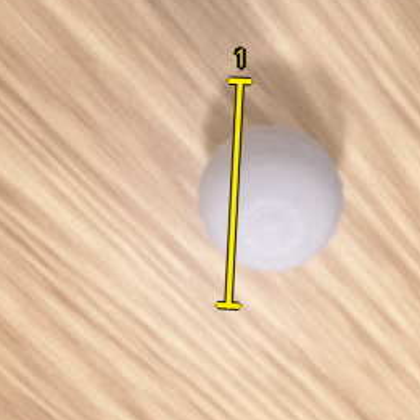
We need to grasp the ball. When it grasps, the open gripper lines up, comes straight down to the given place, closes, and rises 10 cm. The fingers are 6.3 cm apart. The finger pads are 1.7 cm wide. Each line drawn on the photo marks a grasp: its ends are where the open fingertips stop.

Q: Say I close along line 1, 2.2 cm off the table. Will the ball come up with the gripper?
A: Yes.
